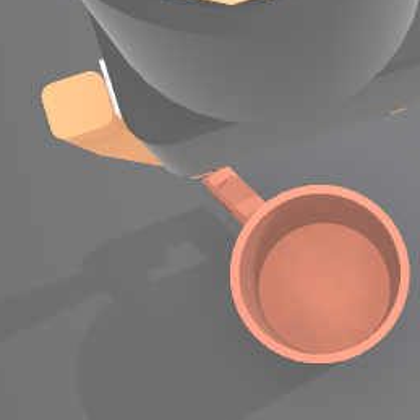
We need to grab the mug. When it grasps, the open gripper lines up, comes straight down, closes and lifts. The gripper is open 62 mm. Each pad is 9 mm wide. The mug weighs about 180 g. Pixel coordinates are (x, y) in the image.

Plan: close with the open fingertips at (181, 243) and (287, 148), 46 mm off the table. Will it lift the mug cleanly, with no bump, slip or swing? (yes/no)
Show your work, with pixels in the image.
Way in: clear.
The fingers overlap it by 25 mm from their tips.
Width at the pads: 12 mm
Once gripped, the pads press on it head-on.
Weight: about 180 g
Center of mass: (312, 272), 48 mm horizontally from the middle of where it's gripped
The pads can hold that.
Answer: yes
